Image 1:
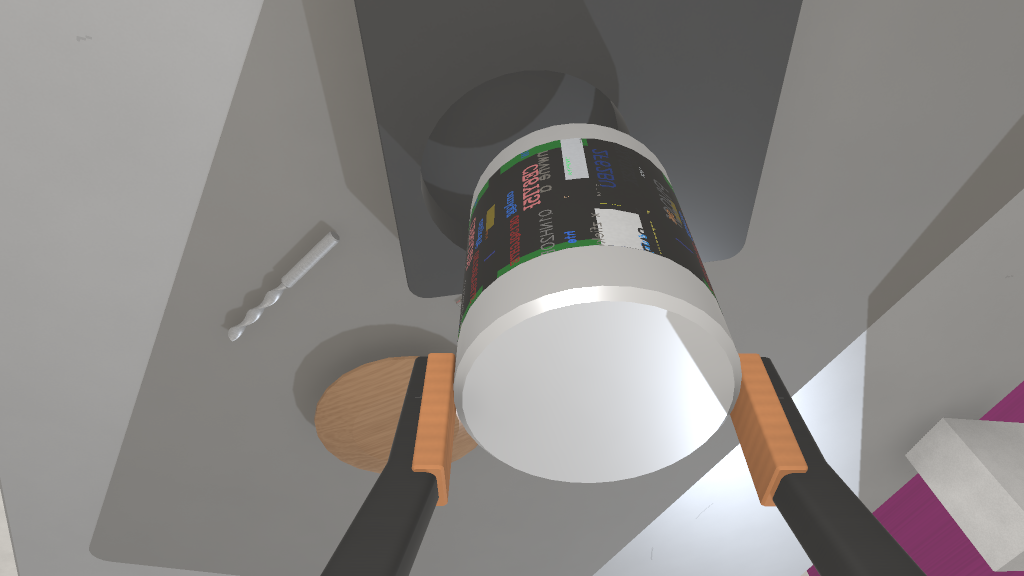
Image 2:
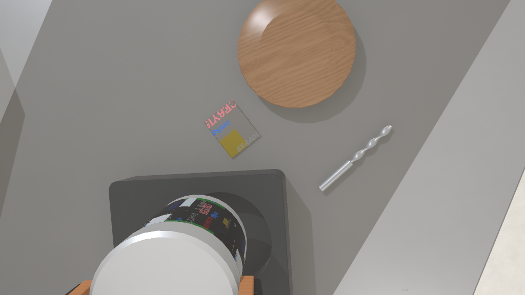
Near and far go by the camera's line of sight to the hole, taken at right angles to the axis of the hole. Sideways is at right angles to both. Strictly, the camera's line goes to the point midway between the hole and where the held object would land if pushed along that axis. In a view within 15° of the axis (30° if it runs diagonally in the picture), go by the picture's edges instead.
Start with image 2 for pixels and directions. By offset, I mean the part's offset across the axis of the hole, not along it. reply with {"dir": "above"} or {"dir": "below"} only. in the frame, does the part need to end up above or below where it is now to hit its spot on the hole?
{"dir": "below"}

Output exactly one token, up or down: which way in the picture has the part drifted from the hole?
up

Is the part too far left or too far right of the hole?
left

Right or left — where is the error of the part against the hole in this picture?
Left

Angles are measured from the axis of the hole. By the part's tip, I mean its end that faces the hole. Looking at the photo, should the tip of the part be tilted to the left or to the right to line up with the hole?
To the right.

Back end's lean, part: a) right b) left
a

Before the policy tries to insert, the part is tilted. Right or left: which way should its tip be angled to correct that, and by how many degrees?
Right, 9 degrees
